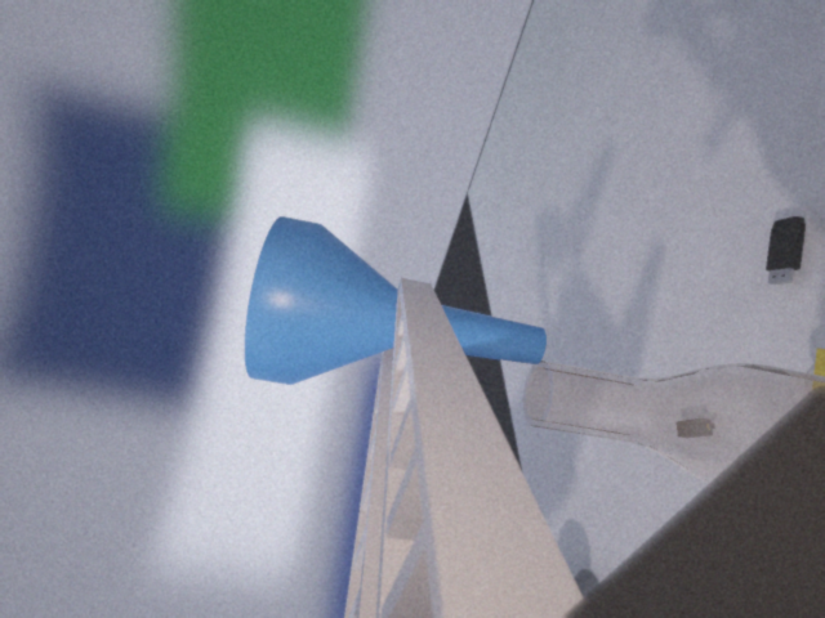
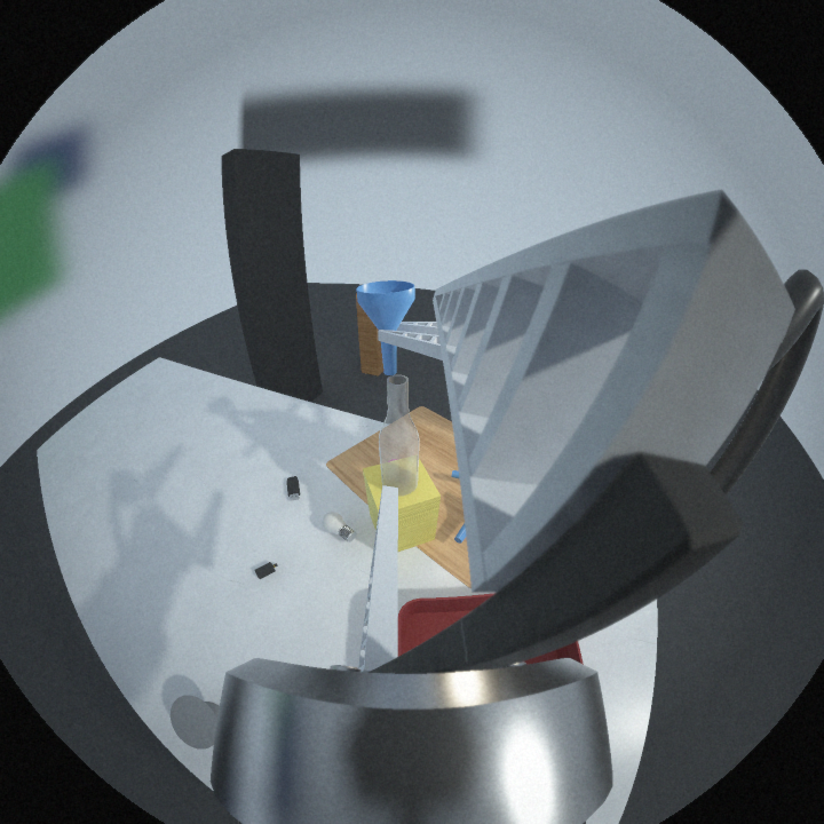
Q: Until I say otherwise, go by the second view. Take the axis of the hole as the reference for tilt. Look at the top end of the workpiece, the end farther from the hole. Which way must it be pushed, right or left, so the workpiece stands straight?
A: Right

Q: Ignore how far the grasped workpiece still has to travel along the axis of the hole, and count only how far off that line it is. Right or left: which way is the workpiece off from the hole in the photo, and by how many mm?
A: Left, 6.0 mm

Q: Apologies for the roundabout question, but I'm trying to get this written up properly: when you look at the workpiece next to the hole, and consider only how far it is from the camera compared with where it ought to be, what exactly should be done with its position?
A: Move it closer to the camera
